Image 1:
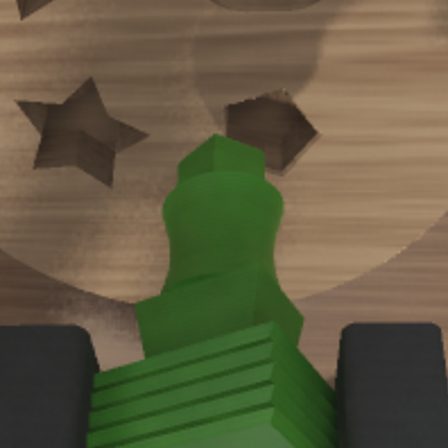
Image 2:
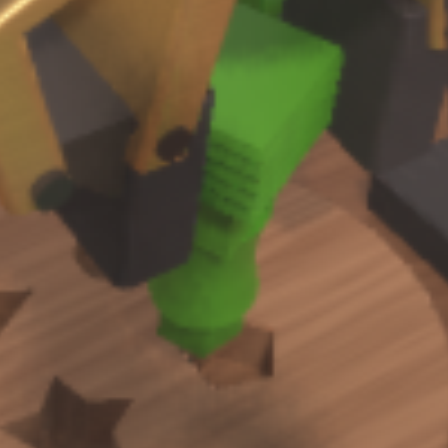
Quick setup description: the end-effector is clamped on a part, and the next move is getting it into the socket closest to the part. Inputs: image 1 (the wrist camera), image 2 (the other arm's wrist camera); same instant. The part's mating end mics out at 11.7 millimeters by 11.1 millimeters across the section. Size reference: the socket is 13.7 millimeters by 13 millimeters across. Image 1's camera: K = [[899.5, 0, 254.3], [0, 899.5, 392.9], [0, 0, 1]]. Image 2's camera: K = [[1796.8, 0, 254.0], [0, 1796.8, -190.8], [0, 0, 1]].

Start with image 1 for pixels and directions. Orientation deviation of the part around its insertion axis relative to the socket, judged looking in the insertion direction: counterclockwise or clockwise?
counterclockwise

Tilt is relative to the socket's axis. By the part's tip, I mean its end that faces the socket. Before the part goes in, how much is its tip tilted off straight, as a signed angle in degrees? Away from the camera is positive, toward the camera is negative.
-6°

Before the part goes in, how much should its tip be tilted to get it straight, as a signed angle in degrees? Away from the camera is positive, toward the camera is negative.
+6°

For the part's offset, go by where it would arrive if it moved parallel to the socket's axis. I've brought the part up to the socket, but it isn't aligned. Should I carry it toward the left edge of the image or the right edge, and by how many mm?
The right edge, 6 mm

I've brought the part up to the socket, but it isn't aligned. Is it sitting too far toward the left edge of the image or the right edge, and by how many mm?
The left edge, 6 mm
